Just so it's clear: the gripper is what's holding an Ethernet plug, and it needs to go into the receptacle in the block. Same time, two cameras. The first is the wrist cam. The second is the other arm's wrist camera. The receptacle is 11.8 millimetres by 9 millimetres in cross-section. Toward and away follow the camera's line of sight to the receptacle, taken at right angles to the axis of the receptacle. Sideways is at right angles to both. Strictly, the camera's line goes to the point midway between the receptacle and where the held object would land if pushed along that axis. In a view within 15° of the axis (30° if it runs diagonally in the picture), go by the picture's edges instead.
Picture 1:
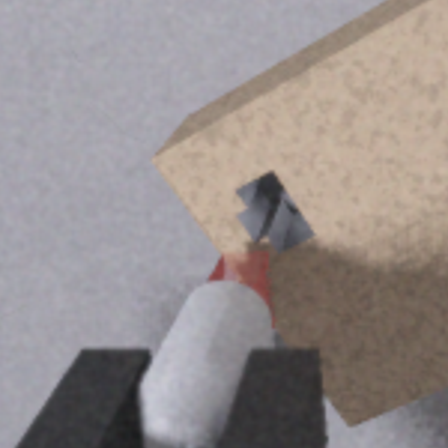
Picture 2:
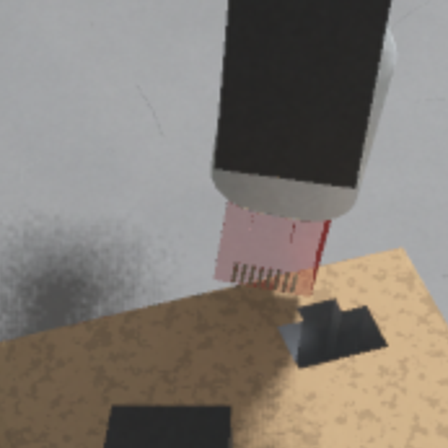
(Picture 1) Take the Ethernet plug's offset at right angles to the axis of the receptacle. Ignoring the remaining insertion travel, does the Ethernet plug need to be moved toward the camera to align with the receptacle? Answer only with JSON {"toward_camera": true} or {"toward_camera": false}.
{"toward_camera": true}

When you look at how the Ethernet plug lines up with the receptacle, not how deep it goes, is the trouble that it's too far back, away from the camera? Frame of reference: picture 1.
Yes

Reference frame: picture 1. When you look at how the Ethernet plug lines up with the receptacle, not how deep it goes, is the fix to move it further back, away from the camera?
No

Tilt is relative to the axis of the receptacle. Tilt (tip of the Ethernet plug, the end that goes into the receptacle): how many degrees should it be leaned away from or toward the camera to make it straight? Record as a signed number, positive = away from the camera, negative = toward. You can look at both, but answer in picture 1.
-4°

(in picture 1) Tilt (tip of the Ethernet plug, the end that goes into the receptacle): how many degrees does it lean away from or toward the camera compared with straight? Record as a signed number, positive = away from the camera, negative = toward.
4°

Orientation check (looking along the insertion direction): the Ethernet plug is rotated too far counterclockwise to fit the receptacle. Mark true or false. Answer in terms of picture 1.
False

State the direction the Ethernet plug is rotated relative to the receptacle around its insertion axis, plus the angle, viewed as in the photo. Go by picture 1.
clockwise, 27°

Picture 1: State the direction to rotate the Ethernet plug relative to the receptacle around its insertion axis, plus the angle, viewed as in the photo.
counterclockwise, 27°
